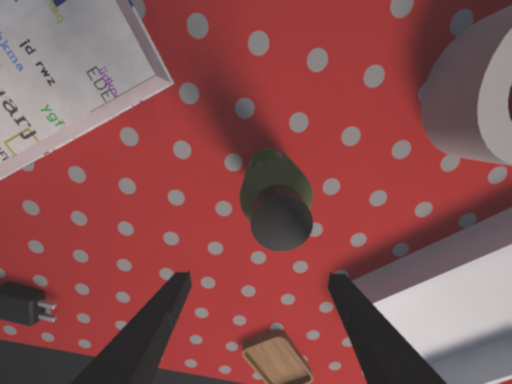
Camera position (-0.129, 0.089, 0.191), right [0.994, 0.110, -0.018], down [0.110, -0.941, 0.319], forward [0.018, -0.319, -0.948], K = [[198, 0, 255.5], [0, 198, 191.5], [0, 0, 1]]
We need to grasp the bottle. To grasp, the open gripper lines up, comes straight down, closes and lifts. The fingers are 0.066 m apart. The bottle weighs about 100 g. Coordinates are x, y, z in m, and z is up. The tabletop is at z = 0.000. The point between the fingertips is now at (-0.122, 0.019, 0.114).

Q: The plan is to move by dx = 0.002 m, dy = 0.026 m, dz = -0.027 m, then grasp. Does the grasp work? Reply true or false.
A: true

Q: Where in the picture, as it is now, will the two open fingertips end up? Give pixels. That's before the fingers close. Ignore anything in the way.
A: (210, 207) and (327, 207)
